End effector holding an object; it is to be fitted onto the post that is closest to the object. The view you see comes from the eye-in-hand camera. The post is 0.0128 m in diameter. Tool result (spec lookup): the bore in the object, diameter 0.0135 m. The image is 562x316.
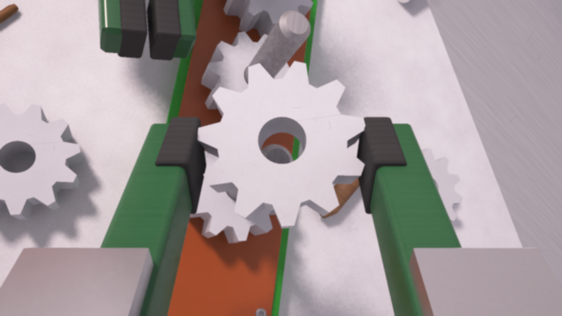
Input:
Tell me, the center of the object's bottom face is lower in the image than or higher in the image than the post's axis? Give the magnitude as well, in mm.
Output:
0 mm
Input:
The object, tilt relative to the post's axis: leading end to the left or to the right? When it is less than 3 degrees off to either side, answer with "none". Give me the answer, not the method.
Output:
right
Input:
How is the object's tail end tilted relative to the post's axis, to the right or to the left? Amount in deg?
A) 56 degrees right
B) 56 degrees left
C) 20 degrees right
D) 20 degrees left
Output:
D
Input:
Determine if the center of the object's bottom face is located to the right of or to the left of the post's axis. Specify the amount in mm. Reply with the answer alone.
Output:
2 mm left
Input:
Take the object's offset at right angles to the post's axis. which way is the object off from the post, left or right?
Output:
left
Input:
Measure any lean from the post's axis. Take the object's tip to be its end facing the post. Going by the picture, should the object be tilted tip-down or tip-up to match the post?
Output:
tip-down
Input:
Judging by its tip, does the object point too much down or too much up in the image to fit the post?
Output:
up
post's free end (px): (278,161)
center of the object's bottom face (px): (282,153)
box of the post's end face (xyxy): [265, 148, 290, 173]
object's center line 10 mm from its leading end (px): (282,146)
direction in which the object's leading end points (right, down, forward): [0.00, 0.19, 0.98]
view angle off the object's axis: 12 degrees
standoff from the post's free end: 10 mm
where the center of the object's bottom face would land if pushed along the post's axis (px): (272,159)
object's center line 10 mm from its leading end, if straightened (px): (293,144)
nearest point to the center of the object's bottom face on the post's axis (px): (288,154)
